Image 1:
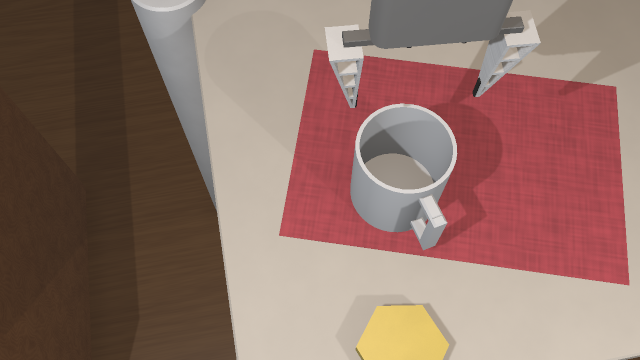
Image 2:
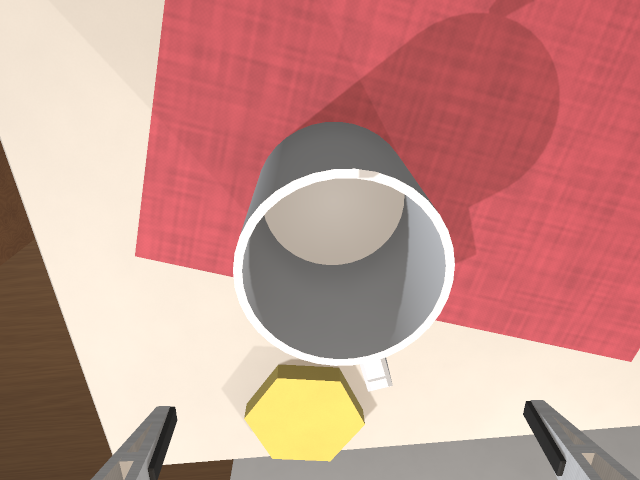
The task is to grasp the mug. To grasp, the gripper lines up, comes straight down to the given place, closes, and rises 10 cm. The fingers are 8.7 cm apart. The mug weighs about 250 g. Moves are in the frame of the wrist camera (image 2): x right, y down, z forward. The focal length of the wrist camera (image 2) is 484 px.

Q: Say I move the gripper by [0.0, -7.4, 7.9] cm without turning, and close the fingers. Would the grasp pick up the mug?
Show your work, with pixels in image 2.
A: Open fingertips: [234, 164] and [444, 163]
Their height above the table: 6.3 cm
Way in: clear.
The fingers overlap it by 2.9 cm from their tips.
They meet a corner or a slope.
That's too steep for friction to hold.
Answer: No.

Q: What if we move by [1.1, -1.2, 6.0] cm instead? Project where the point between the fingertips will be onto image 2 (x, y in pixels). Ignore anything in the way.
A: [369, 322]

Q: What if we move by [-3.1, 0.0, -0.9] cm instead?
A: [222, 423]
